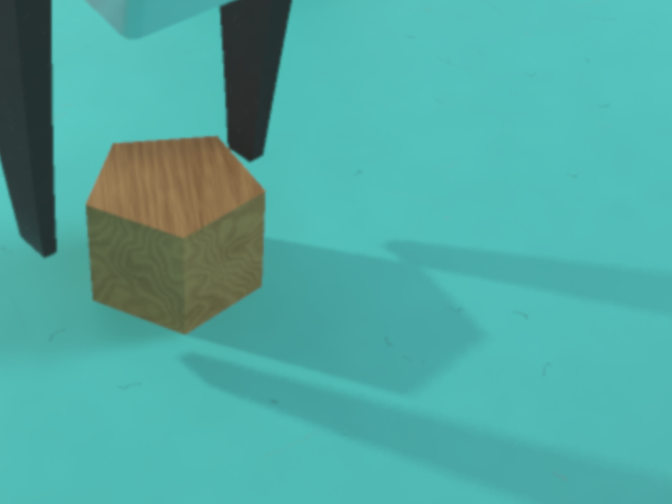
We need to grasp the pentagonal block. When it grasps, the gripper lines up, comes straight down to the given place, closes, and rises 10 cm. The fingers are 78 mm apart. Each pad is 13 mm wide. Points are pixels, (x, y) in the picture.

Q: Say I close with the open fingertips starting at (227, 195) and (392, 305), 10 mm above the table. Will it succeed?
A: No.
